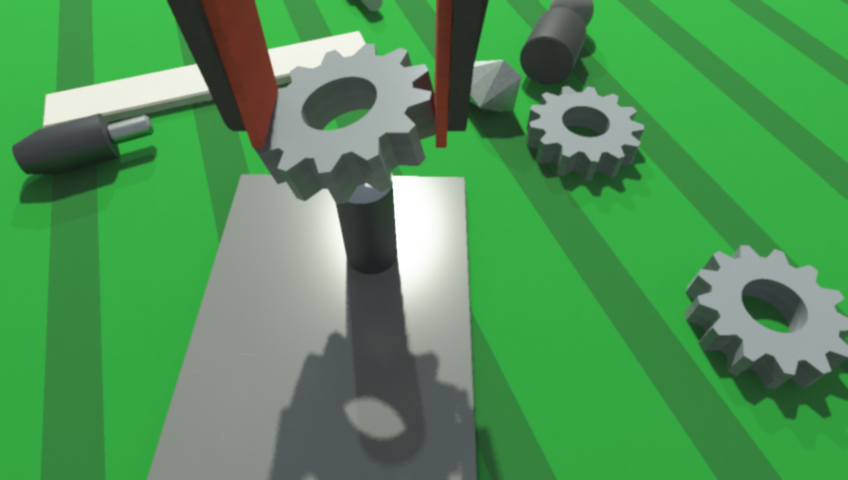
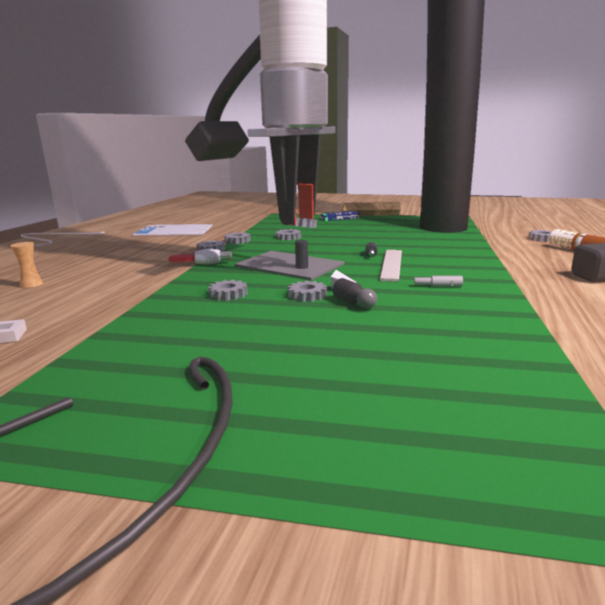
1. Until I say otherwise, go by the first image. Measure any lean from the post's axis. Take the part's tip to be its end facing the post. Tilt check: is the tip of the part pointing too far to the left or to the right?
right
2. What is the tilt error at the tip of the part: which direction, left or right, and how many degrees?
Right, 13°
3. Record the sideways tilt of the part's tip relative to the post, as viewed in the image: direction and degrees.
Right, 13°
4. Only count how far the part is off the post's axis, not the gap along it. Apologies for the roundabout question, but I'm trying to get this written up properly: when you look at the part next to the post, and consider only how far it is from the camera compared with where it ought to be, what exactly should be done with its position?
Move it farther from the camera
